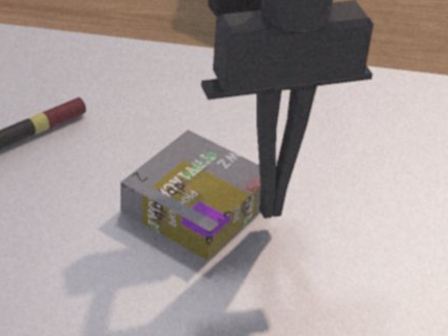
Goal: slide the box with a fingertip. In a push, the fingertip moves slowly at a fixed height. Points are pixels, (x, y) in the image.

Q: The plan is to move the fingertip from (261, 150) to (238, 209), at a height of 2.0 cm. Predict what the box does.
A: It slides, and turns clockwise by about 40° (seen from above).
